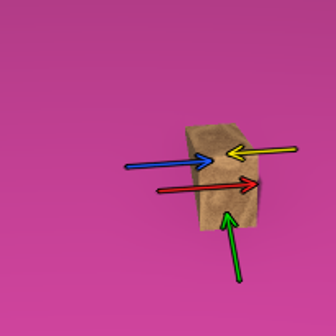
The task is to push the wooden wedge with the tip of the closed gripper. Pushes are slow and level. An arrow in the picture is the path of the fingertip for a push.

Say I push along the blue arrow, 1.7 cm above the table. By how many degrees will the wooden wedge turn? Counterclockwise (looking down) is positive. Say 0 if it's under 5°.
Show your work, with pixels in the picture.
The push goes from (126, 166) to (210, 161).
In the picture, it goes mostly right.
The center of mass is at (221, 167). Projected to the push's height, it's at (221, 160).
The push's line passes through the center of mass.
Pushing right, through the center of mass, slides it with almost no turn.
Answer: 0
